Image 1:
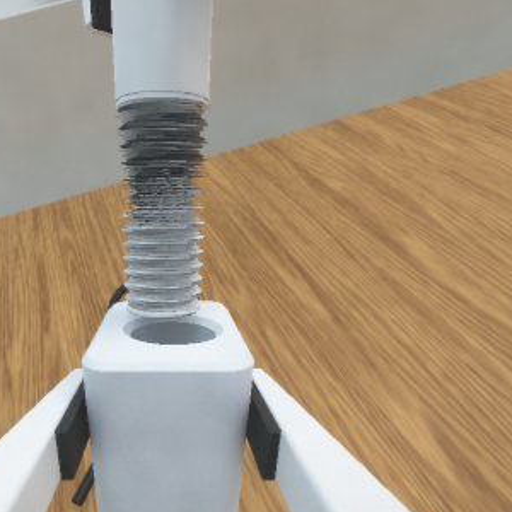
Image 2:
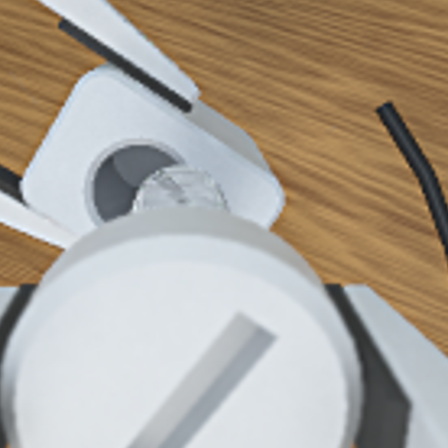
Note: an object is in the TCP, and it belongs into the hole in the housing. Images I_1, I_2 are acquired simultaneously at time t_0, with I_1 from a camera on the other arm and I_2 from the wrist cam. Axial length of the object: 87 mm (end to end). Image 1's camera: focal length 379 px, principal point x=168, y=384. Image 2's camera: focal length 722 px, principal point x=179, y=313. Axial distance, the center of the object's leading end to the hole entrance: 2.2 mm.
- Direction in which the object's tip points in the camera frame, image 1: [0.00, 0.90, 0.44]
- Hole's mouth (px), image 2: x=139, y=194
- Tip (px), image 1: x=163, y=309
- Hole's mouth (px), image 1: x=173, y=327
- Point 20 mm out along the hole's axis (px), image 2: x=134, y=218
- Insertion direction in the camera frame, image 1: [0.00, 0.90, 0.44]
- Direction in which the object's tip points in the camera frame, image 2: [0.00, -0.38, 0.92]
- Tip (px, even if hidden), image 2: x=180, y=209
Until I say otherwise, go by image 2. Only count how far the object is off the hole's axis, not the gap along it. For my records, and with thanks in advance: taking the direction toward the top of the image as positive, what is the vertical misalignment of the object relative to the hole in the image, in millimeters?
-2.8 mm
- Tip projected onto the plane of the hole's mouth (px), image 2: x=180, y=207
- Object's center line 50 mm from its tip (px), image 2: x=180, y=291
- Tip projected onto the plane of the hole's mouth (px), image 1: x=163, y=317
